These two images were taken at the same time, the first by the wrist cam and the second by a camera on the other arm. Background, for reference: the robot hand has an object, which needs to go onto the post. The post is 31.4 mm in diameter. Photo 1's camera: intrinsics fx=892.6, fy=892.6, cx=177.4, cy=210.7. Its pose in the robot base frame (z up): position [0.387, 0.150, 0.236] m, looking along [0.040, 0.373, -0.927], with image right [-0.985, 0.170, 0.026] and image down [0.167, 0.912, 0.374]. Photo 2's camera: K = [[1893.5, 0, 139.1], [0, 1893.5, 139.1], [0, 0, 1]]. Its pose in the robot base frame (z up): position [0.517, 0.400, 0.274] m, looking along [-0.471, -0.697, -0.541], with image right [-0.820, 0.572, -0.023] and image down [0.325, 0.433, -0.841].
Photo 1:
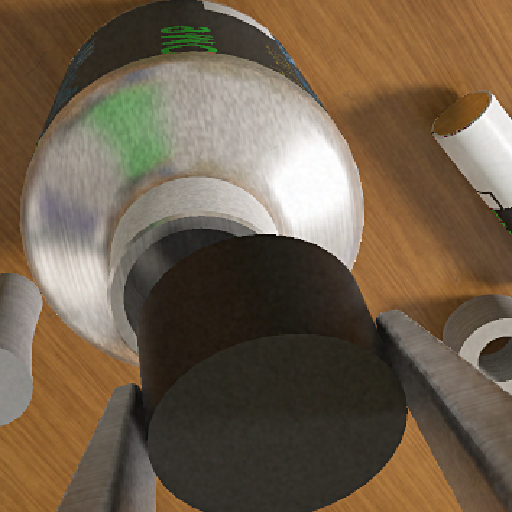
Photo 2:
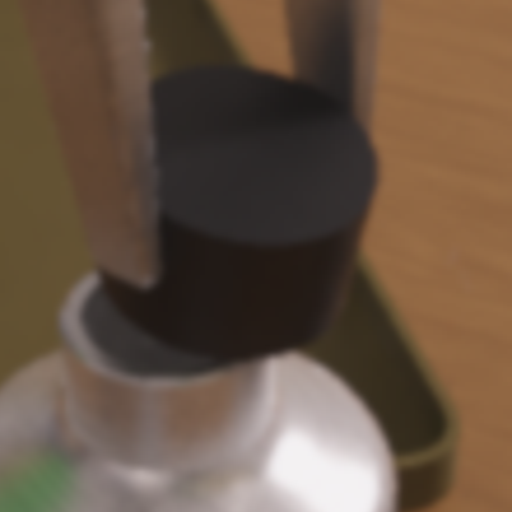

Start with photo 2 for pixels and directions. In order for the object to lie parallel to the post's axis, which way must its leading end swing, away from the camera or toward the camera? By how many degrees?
Toward, 8 degrees

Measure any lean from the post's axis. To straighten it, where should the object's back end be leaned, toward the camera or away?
It should be leaned away from the camera.

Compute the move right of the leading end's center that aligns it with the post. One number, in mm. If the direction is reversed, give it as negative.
-8

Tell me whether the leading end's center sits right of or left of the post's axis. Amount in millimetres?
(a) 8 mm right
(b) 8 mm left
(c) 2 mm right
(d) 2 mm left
a

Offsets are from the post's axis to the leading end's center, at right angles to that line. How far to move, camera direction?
2 mm toward the camera.

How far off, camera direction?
2 mm too far from the camera.

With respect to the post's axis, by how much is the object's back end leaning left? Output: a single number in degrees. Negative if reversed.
-9
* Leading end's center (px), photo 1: [250, 327]
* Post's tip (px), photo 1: [200, 298]
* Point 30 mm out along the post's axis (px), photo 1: [210, 400]
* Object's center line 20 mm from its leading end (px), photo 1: [274, 418]
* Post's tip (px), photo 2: [167, 313]
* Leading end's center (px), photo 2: [220, 268]
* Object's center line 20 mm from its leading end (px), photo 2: [243, 166]
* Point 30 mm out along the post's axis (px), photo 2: [164, 141]
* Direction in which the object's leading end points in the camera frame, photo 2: [-0.13, 0.75, 0.65]
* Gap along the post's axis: 7 mm
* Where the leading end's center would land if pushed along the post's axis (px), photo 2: [220, 305]
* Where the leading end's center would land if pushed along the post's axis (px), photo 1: [246, 307]

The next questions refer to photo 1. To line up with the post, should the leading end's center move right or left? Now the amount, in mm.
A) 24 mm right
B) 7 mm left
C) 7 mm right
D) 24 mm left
B
